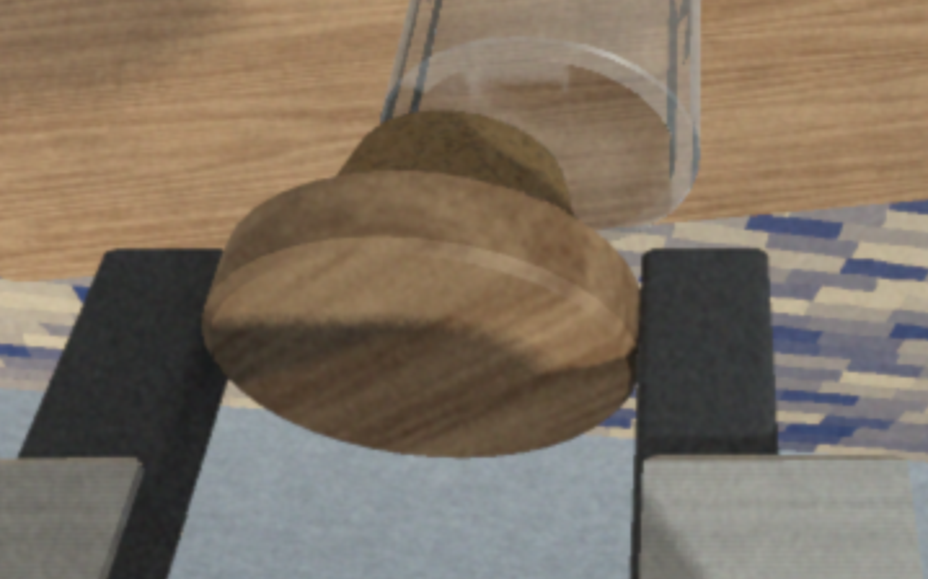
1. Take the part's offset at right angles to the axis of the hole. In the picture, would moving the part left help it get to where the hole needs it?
No
